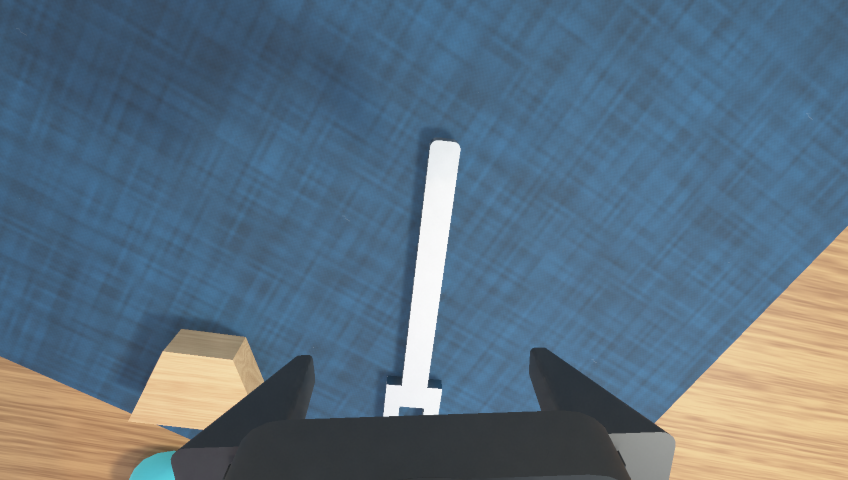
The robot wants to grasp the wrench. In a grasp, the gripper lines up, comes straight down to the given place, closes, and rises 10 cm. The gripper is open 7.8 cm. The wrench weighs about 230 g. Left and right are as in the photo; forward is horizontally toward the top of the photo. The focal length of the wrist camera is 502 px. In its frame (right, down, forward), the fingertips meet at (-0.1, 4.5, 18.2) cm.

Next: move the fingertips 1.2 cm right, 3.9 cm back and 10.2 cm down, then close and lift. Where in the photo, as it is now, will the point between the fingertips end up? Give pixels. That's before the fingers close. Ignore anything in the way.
(438, 316)

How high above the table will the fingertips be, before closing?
0.6 cm

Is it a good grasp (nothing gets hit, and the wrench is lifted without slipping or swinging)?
Yes

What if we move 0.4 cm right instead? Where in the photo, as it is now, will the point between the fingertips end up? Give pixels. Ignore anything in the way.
(432, 364)

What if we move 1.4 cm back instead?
(422, 396)
